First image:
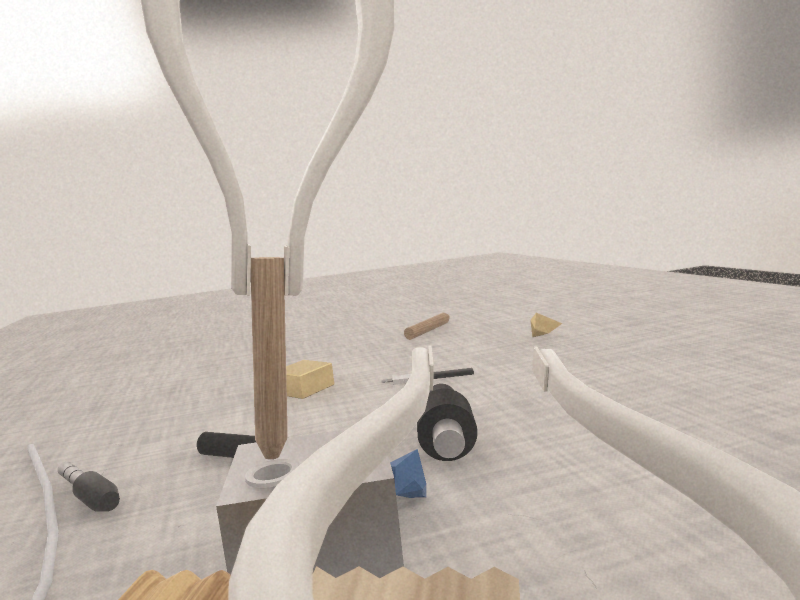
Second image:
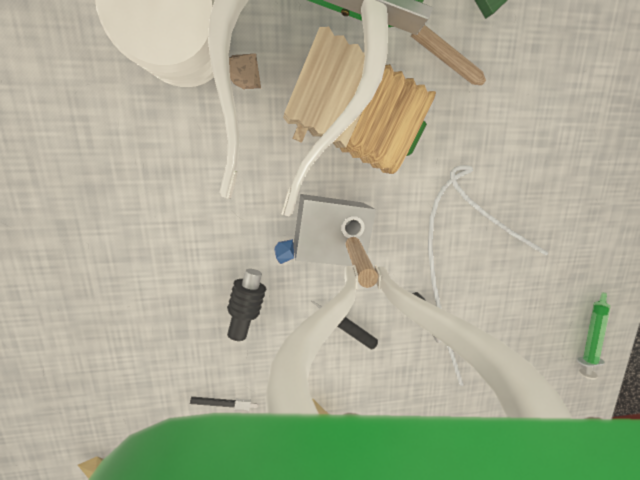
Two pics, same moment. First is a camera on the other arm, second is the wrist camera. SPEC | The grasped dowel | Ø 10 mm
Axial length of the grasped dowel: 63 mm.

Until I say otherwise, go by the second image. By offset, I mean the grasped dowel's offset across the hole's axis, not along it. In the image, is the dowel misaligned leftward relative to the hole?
Yes

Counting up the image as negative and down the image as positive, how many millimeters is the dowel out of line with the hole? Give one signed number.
+9 mm

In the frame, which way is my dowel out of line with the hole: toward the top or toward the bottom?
bottom

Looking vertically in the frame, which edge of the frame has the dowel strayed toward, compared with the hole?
The bottom edge

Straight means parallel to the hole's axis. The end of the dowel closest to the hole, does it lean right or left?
It leans right.

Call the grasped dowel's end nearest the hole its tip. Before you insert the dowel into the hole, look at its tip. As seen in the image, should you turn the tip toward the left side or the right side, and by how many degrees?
The left side, 7 degrees
